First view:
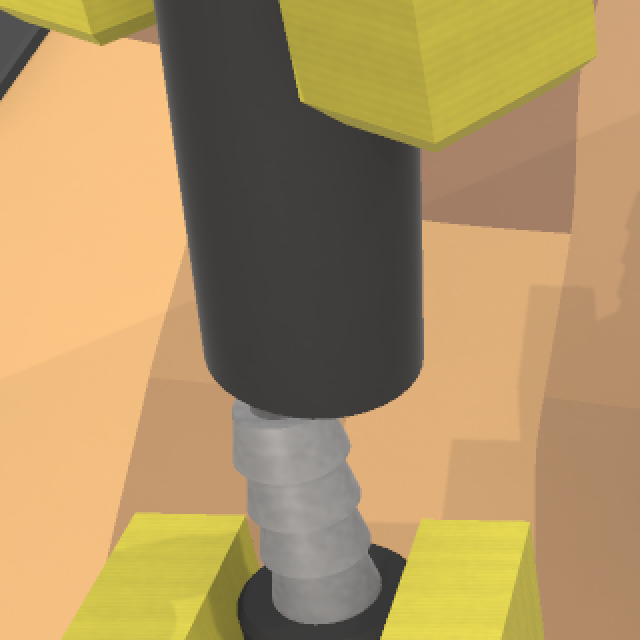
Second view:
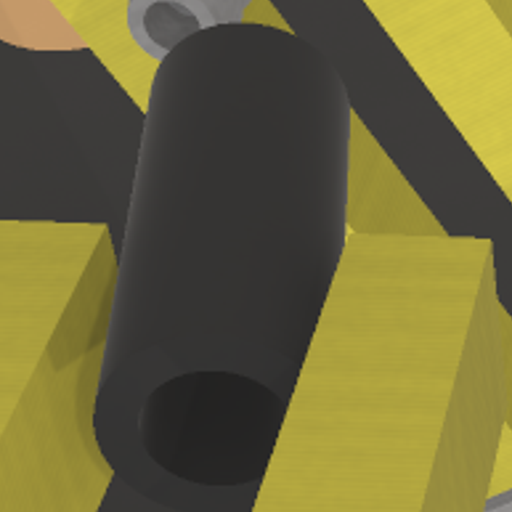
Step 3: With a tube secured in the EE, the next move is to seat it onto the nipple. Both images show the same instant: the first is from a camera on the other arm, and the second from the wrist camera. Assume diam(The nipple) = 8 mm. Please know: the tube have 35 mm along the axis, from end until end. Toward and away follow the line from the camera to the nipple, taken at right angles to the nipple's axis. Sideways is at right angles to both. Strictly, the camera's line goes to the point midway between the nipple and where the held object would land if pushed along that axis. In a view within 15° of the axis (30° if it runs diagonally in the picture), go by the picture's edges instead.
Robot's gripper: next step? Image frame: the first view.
Swing the tube's rear end 6.5° left and 7.8° farther from the camera, pivoting on its leading end. Shift the tube 3.0 mm left and 6.6 mm farther from the camera. Then push it straight on.
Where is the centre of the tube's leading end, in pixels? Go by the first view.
(316, 354)
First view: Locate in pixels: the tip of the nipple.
(279, 403)
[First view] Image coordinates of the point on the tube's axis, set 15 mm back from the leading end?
(299, 141)
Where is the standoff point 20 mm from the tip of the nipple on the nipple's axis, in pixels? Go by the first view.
(208, 122)
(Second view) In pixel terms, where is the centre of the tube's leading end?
(251, 106)
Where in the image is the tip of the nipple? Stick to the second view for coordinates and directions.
(172, 26)
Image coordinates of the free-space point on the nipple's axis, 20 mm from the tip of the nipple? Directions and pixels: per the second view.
(89, 184)
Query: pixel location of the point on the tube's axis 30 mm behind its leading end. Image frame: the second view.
(222, 379)
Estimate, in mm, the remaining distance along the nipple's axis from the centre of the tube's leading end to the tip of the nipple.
7.2 mm
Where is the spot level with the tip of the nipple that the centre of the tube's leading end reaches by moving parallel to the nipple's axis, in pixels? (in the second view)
(275, 53)
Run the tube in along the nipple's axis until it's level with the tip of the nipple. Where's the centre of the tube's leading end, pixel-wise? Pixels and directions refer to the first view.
(337, 448)
